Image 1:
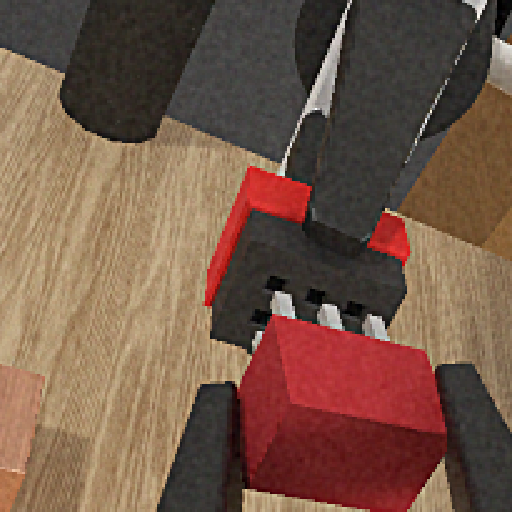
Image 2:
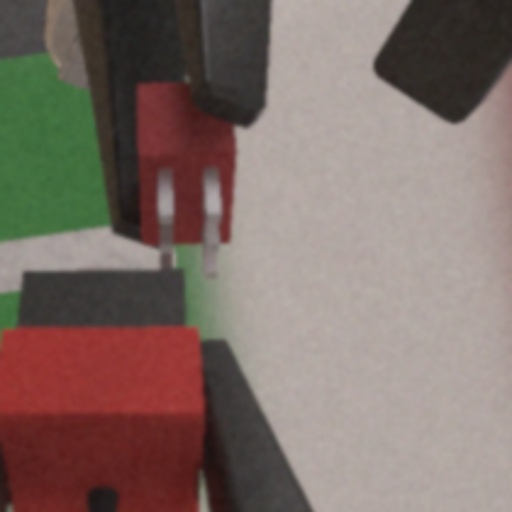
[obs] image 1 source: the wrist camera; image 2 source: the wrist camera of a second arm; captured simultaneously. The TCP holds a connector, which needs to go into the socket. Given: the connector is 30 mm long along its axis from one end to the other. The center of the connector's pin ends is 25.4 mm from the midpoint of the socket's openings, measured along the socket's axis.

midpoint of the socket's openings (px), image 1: [307, 315]
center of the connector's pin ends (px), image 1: [317, 329]
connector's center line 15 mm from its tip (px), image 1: [332, 392]
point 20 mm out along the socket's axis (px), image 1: [310, 380]
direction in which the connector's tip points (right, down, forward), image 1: [-0.14, -0.62, 0.78]
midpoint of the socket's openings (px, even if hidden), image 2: [107, 341]
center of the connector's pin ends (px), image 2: [189, 248]
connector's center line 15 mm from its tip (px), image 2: [186, 185]
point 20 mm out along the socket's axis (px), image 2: [110, 252]
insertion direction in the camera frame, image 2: [-0.05, 0.71, -0.71]
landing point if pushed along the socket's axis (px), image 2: [195, 359]
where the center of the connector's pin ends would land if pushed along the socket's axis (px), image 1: [312, 249]
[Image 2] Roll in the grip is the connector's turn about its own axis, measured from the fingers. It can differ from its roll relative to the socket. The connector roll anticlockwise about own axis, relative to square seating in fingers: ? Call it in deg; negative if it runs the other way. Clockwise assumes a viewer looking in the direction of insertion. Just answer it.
-27
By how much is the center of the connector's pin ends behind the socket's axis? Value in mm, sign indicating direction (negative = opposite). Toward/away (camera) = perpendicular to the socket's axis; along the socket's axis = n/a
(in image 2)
4
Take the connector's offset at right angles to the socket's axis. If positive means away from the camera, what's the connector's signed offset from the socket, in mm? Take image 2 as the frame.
+4 mm
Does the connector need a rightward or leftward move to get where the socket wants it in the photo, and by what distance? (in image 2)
Leftward, 14 mm
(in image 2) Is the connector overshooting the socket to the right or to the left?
right
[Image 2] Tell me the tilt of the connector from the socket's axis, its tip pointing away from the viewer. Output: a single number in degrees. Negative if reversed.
8
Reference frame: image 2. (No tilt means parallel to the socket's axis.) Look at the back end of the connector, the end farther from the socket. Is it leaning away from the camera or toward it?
Toward it
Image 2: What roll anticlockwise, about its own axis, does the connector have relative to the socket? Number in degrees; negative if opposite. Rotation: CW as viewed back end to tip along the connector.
-1
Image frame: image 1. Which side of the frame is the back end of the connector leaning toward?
Right
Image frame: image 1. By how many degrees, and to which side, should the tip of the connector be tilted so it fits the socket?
7° to the right
